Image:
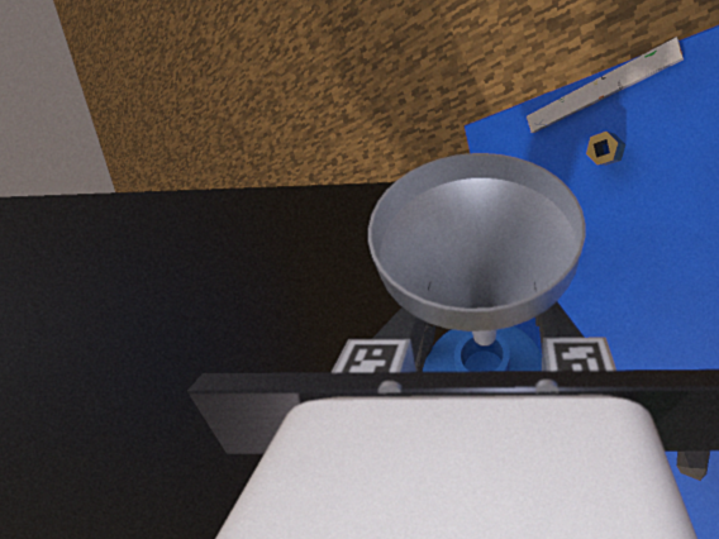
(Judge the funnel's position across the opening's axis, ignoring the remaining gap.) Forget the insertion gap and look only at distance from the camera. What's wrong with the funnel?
Too close to the camera.
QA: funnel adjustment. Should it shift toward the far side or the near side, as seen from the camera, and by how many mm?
Far side, 1 mm
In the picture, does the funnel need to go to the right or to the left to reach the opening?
It needs to go to the left.
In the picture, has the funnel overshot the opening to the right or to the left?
It has overshot to the right.
